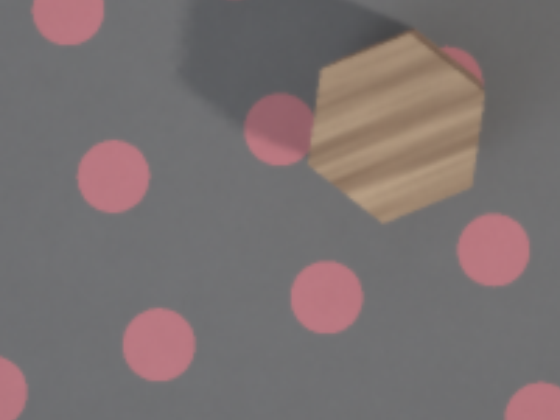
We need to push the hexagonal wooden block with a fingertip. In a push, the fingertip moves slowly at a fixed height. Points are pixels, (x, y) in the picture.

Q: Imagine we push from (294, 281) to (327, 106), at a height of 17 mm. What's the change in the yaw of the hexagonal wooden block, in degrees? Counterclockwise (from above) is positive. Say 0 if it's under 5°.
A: -40
